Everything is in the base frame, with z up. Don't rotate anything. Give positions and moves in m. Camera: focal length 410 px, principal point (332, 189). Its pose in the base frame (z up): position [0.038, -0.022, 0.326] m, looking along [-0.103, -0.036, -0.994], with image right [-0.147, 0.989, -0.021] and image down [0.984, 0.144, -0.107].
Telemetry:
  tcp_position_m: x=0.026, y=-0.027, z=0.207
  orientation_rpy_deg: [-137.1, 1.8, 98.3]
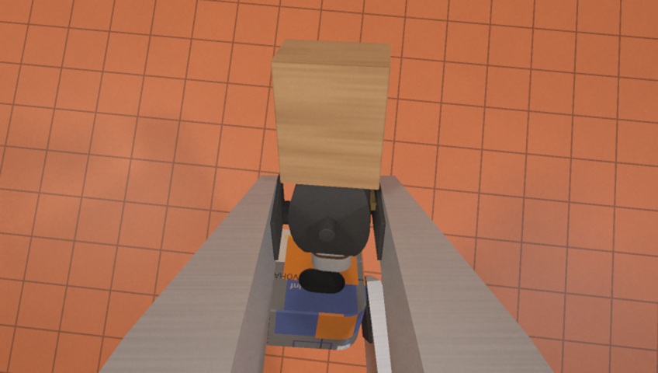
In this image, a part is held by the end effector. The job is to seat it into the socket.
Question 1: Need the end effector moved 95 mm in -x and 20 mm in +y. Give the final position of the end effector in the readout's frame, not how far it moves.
x=-0.069, y=-0.007, z=0.207

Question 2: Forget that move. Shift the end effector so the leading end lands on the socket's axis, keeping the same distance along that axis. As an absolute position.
x=0.029, y=-0.029, z=0.210

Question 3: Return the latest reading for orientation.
[-137.1, 1.8, 98.3]
